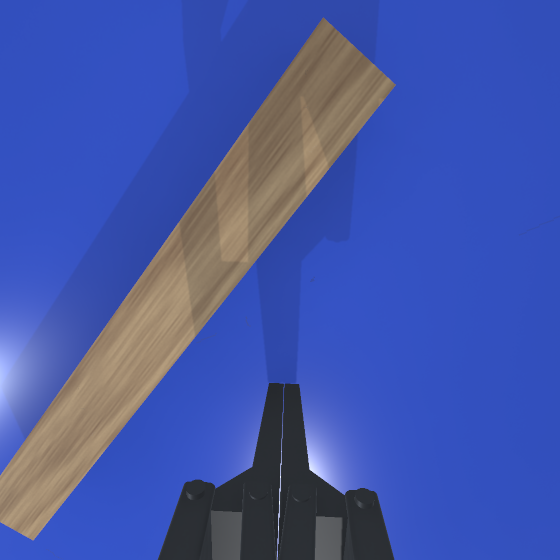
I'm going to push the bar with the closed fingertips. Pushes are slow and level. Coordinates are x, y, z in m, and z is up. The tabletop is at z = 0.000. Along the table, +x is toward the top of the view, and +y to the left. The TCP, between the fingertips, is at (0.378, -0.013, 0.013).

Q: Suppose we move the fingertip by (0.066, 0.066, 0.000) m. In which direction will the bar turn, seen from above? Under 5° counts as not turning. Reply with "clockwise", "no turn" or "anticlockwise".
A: anticlockwise

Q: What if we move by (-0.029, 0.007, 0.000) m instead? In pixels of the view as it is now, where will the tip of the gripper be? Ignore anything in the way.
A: (265, 470)
